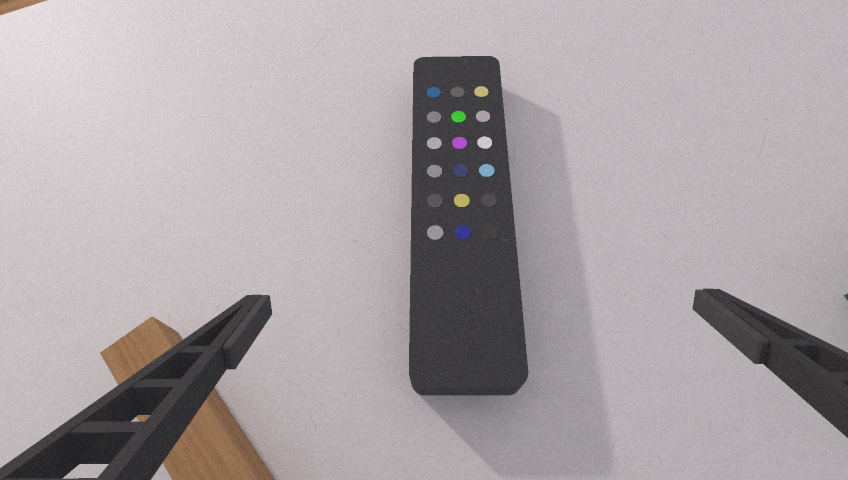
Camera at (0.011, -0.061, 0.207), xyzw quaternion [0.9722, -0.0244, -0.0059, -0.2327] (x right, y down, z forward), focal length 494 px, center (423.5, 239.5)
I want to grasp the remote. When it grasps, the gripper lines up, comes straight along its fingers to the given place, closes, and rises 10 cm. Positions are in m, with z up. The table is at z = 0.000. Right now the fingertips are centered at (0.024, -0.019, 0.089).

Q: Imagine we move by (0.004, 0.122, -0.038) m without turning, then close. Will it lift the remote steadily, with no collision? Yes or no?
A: No

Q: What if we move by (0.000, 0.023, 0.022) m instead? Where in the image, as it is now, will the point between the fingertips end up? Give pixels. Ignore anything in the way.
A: (478, 178)

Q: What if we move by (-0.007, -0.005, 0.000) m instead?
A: (452, 323)

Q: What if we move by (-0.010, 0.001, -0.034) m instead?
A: (438, 338)

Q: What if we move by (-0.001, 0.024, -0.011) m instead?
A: (466, 237)

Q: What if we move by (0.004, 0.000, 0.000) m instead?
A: (494, 300)

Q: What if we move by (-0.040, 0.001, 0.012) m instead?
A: (312, 288)
